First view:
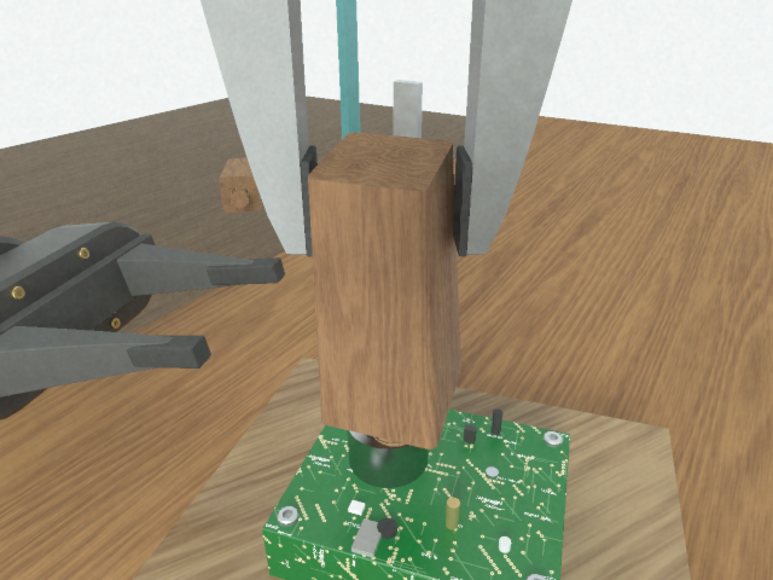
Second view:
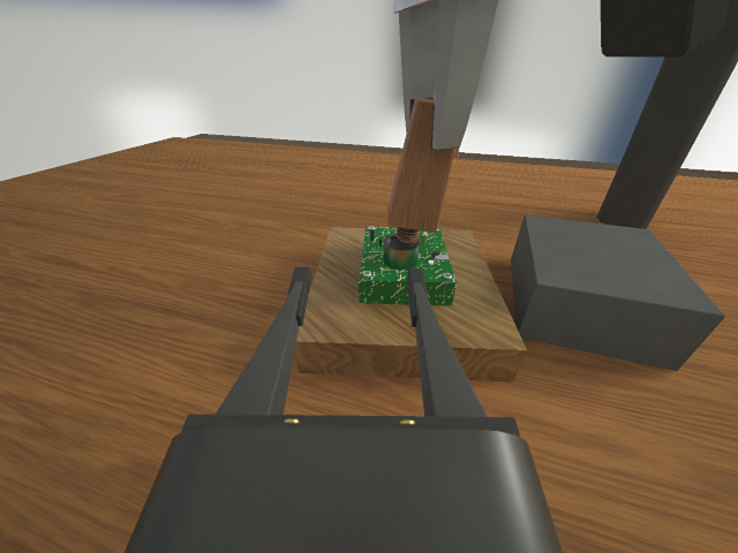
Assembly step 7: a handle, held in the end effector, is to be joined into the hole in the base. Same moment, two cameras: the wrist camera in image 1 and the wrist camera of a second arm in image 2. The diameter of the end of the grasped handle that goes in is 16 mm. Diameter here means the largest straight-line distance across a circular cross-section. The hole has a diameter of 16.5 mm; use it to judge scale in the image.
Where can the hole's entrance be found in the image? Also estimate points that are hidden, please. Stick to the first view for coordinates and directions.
(388, 419)
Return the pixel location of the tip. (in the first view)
(395, 426)
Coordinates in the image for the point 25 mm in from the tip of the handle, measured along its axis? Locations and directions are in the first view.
(392, 366)
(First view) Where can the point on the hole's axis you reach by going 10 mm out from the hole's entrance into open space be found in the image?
(387, 393)
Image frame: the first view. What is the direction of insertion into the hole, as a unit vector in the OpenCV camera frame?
[0.01, 0.87, 0.49]
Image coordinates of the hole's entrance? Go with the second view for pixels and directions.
(401, 241)
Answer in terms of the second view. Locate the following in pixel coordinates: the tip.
(406, 237)
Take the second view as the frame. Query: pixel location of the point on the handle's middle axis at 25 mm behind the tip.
(414, 204)
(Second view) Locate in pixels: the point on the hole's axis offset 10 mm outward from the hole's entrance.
(402, 228)
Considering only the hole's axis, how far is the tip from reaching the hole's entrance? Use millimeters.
1.2 mm
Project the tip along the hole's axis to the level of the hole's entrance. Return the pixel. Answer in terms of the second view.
(406, 239)
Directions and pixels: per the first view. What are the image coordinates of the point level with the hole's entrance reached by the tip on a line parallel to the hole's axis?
(395, 429)
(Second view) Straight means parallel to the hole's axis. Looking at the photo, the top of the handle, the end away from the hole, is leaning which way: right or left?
right
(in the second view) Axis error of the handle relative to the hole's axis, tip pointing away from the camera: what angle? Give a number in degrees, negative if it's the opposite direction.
-1.4
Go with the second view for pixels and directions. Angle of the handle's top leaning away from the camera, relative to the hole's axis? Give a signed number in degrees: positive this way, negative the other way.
1.4
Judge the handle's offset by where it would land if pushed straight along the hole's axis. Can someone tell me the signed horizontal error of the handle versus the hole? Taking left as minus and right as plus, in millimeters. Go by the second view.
+3.4 mm
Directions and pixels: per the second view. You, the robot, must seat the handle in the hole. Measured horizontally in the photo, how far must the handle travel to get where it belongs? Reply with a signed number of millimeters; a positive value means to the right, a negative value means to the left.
-3.4 mm
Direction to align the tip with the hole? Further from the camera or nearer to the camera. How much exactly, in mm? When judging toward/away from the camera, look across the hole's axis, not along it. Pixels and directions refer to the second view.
3.8 mm nearer
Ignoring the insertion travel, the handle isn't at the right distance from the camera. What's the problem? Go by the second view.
It's too far from the camera.
